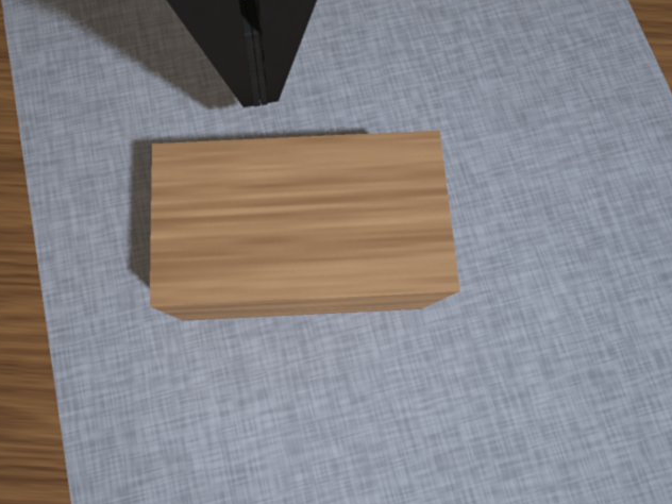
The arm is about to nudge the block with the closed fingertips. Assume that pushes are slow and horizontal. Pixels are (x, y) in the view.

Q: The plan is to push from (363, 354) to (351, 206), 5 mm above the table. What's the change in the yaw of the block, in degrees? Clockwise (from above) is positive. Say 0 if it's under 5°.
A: -39
